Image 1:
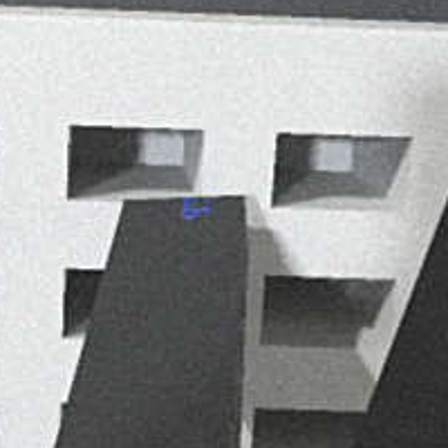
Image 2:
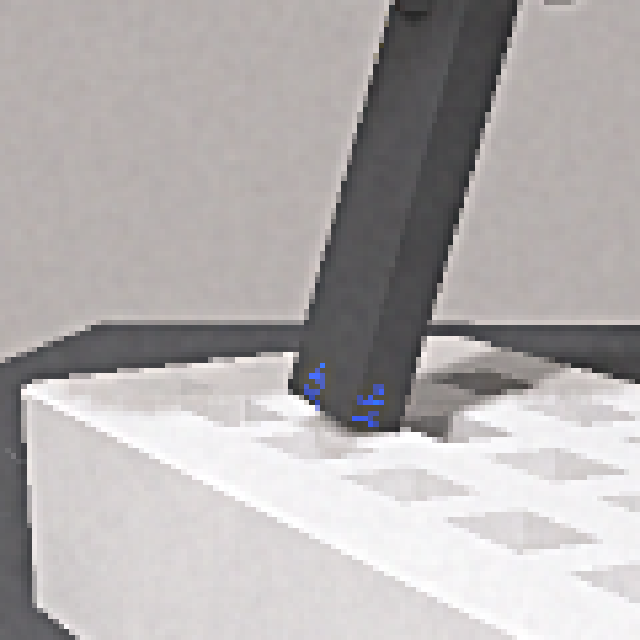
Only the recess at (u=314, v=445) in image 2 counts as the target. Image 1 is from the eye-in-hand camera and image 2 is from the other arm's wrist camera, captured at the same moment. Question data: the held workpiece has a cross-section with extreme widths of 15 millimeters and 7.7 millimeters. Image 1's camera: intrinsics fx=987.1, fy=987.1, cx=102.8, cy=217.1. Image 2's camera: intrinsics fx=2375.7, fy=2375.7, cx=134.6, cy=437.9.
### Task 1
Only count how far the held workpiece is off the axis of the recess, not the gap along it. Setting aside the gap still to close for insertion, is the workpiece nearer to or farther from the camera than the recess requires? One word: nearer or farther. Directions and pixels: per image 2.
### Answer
farther
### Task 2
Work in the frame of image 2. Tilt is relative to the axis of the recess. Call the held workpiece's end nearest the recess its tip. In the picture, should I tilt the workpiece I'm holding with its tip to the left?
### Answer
No
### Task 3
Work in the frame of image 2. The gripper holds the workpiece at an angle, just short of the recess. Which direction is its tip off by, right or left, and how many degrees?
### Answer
Left, 17 degrees
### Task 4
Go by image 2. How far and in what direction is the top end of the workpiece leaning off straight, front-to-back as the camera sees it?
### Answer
2° toward the camera
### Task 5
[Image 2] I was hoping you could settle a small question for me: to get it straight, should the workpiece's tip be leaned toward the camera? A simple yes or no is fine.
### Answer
Yes
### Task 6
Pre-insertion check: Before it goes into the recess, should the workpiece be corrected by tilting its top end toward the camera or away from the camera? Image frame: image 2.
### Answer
Its top end should be tilted 2° away from the camera.
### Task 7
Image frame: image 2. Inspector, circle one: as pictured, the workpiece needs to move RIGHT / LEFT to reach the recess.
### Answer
Left
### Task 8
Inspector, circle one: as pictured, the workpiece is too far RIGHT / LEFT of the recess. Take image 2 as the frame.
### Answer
Right
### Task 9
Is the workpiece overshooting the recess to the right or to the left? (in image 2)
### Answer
right
